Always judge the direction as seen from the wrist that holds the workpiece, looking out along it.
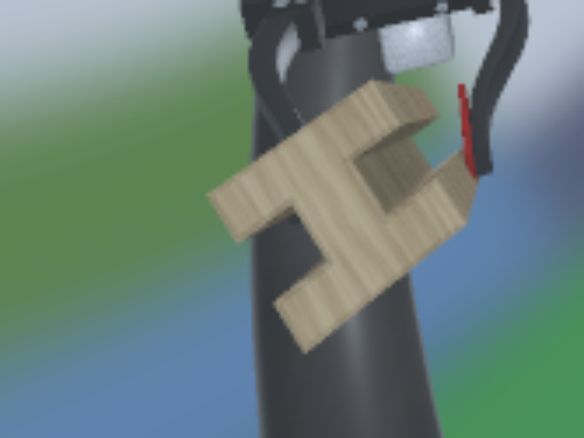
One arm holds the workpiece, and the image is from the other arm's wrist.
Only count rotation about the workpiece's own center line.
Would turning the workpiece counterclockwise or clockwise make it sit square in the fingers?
Counterclockwise

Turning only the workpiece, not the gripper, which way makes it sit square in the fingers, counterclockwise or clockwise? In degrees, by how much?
24° counterclockwise
